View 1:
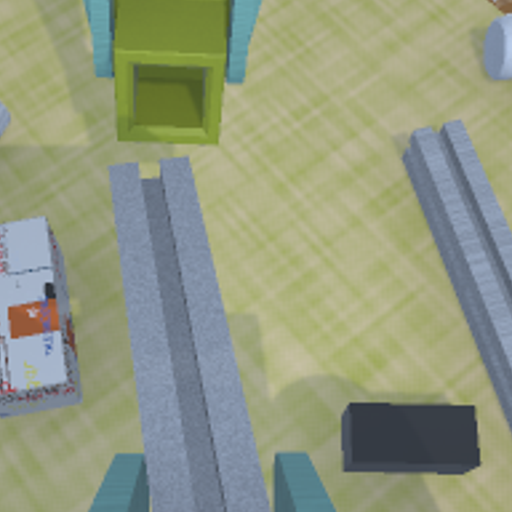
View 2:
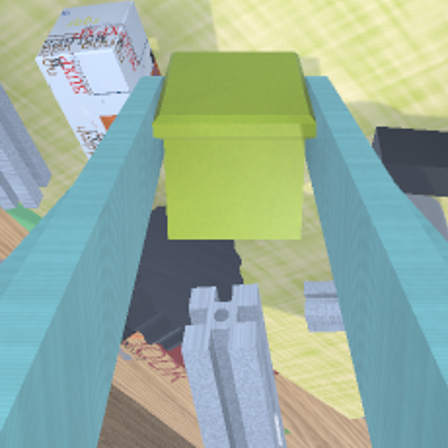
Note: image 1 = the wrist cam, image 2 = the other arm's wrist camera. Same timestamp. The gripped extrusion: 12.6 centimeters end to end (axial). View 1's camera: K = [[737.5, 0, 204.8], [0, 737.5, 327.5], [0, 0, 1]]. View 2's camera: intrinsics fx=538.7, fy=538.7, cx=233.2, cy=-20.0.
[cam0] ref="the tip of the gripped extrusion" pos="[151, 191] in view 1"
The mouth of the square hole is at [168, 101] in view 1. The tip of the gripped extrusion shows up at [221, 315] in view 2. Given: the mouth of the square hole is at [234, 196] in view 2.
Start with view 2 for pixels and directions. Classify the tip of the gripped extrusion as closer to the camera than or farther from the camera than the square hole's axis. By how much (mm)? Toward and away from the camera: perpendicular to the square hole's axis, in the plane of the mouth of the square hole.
0.6 mm closer
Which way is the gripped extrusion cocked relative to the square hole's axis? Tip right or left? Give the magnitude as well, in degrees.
9° left
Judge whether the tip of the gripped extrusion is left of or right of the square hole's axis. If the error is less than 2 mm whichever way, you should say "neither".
left
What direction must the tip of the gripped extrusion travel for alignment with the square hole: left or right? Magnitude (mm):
2.7 mm right
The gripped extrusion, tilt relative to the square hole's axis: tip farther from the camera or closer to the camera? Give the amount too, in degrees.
1° farther
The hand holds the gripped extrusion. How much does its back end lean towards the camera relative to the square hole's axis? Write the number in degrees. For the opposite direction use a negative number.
1
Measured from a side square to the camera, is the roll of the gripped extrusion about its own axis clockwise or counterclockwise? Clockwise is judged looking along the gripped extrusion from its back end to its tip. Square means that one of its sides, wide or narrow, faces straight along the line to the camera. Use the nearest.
counterclockwise
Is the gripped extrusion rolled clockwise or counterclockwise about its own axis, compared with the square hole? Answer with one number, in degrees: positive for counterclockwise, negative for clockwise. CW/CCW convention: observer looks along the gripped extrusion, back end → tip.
4
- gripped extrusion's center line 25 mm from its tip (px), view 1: [168, 288]
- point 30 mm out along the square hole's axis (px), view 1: [165, 196]
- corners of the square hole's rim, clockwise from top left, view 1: [132, 68], [206, 71], [202, 132], [133, 129]
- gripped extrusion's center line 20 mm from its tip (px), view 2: [236, 385]
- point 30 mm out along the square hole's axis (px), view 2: [234, 314]
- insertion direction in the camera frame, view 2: [0.00, -0.96, -0.29]
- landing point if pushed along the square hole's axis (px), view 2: [220, 198]
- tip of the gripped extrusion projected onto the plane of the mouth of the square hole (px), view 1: [156, 98]
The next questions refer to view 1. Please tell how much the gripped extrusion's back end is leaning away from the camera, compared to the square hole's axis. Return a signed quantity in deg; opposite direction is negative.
-1
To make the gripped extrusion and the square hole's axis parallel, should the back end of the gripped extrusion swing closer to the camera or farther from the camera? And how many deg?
1° farther
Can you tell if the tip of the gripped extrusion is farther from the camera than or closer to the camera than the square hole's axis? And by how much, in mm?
0.6 mm closer
